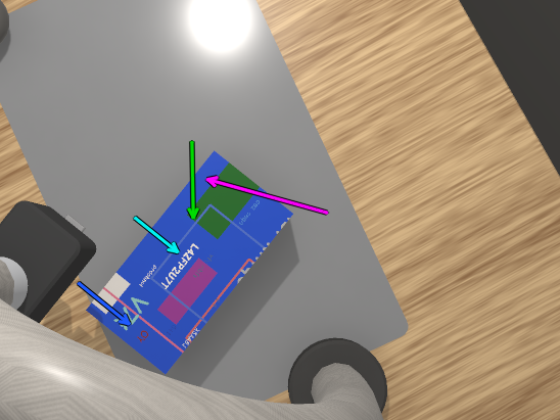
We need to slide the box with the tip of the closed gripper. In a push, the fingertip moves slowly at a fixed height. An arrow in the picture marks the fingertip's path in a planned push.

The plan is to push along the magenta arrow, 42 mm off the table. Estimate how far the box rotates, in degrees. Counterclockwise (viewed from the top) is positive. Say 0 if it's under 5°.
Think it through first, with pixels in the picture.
The push goes from [326, 212] to [207, 179].
In the picture, it goes mostly left.
The center of mass is at [192, 261].
The push's line passes above the center of mass.
Pushing left, above the center of mass, turns it counterclockwise.
Answer: 27
